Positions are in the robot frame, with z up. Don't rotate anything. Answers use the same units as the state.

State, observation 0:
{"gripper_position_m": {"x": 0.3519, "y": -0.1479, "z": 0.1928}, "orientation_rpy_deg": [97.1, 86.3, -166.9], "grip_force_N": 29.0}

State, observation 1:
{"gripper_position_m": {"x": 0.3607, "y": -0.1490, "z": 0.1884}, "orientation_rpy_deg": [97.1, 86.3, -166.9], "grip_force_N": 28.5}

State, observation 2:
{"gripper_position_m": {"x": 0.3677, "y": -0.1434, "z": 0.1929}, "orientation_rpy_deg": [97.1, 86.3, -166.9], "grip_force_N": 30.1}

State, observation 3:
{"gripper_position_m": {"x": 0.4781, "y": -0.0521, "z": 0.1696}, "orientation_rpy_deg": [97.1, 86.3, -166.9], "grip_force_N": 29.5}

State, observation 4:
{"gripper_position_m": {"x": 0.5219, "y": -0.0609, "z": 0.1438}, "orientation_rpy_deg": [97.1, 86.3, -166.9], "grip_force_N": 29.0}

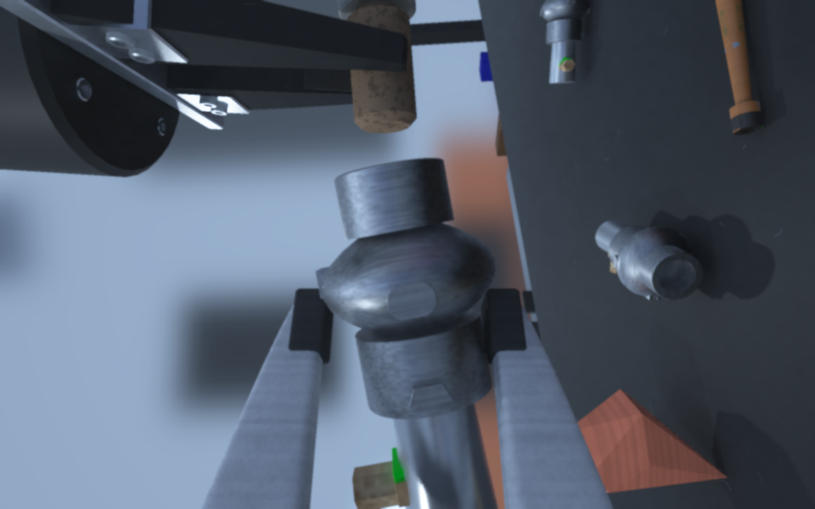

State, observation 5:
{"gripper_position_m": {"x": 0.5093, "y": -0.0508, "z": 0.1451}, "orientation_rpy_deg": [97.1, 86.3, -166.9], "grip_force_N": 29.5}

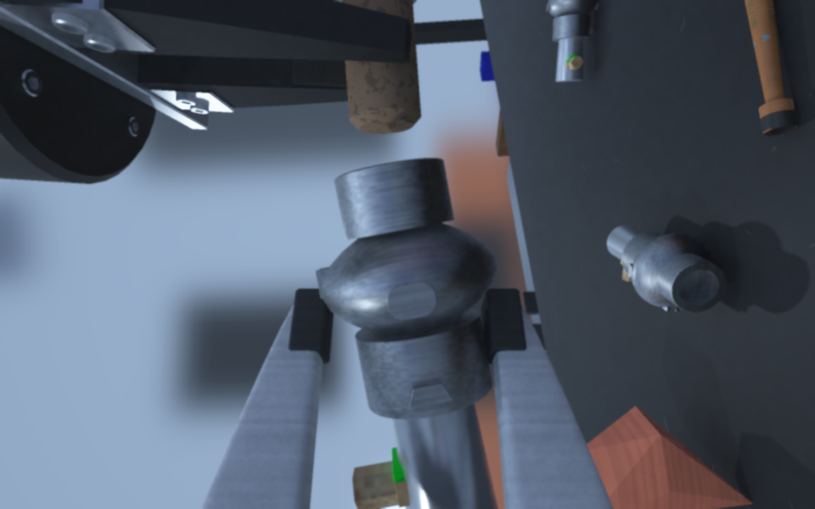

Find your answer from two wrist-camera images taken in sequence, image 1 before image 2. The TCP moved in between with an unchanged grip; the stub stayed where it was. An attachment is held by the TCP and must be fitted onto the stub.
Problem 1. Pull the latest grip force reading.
29.5 N
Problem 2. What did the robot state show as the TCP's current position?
{"x": 0.5093, "y": -0.0508, "z": 0.1451}
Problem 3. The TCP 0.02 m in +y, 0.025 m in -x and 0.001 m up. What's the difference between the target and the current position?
{"x": -0.0250, "y": 0.0200, "z": 0.0010}
